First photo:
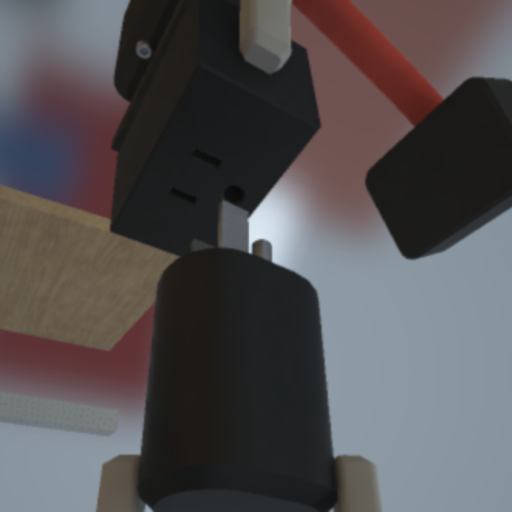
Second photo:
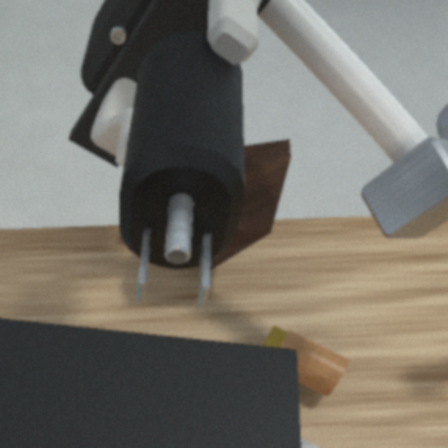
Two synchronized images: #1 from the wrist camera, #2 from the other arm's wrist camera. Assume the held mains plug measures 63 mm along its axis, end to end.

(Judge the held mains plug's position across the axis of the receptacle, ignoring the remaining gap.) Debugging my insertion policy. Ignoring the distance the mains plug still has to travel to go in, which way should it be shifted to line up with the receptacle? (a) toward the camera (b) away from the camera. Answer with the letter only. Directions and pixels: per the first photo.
b
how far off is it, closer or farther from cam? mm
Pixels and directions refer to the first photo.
closer, 4 mm
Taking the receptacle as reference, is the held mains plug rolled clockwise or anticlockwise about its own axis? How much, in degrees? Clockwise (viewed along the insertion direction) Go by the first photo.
0°
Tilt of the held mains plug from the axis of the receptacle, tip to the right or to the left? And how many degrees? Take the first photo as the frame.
3° right
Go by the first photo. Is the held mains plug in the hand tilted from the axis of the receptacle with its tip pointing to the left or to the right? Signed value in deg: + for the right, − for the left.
3
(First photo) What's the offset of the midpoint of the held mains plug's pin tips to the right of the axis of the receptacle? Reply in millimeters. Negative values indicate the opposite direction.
6
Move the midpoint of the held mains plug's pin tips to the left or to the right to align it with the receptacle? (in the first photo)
Left
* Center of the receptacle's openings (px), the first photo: [212, 186]
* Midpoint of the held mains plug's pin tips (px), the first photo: [239, 235]
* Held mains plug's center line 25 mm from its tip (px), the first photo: [239, 327]
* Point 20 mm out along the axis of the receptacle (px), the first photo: [214, 246]
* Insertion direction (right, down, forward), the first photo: [-0.04, -0.86, 0.51]
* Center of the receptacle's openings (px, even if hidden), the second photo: [131, 371]
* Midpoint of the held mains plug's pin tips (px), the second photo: [174, 278]
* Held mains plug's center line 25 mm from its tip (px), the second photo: [180, 192]
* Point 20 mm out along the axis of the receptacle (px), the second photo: [142, 285]
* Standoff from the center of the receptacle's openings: 20 mm
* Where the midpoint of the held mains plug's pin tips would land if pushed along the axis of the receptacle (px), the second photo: [166, 367]
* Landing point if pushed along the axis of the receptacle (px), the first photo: [235, 172]
